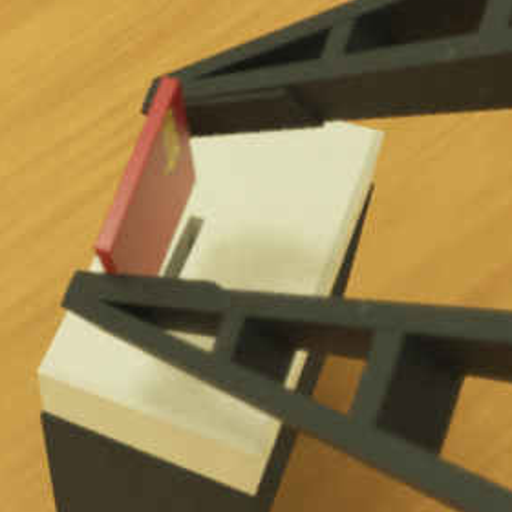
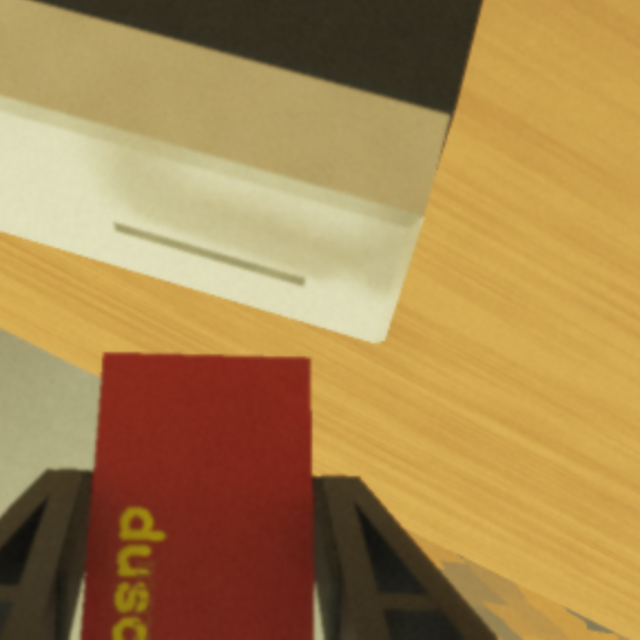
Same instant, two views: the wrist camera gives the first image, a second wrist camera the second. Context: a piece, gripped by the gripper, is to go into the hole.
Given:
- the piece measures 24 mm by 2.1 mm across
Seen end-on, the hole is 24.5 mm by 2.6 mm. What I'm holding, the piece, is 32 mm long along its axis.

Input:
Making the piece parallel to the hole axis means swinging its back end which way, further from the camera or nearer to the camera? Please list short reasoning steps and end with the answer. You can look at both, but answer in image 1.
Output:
If it were straight, the piece would be seen about 34° from end-on
It's seen about 20° from end-on
Its back end leans 34 - 20 = 14° nearer to the camera, so its leading end points further from the camera
Answer: further
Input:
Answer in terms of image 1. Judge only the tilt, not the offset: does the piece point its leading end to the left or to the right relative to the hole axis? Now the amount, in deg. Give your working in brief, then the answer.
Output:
Leading end at (162, 249)
30 mm back along its center line: (138, 168)
If it were straight, that would be at (165, 114)
The difference has a component of 24.2 px to the left
At about 8.33 px/mm, that's 24.2 / 8.33 = 2.9 mm
Its back end leans asin(2.9 / 30) = 6° that way, so its leading end points to the right
Answer: right, 6 degrees
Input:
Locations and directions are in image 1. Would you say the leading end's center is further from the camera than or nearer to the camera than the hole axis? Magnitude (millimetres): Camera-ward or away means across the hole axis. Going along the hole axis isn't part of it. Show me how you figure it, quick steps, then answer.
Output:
Image 1: leading end at (162, 249), hole at (171, 275)
Image 2: leading end at (207, 357), hole at (208, 254)
Let g be the gap along the axis, d the offset away from image 1's camera, and s the offset to the right in image 1
s ≈ -1.4 mm
In image 1 it looks 3.8 mm out along the axis: 0.55 g + 0.84 d + 0.01 s = 3.8
In image 2 it looks 11.1 mm out along the axis: 0.91 g + 0.19 d - 0.38 s = 11.1
Solving: g = 12.4 mm, d = -3.5 mm
Answer: nearer, 3.5 mm
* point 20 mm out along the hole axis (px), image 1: (173, 199)
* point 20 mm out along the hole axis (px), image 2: (153, 407)
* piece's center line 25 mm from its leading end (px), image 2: (199, 585)
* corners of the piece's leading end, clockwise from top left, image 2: (103, 351), (310, 356), (309, 363), (103, 357)
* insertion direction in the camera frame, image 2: [0.29, -0.77, 0.56]
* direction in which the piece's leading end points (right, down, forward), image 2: [0.01, -0.82, 0.57]
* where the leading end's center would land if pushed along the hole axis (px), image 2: (238, 263)
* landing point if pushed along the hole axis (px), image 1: (160, 294)
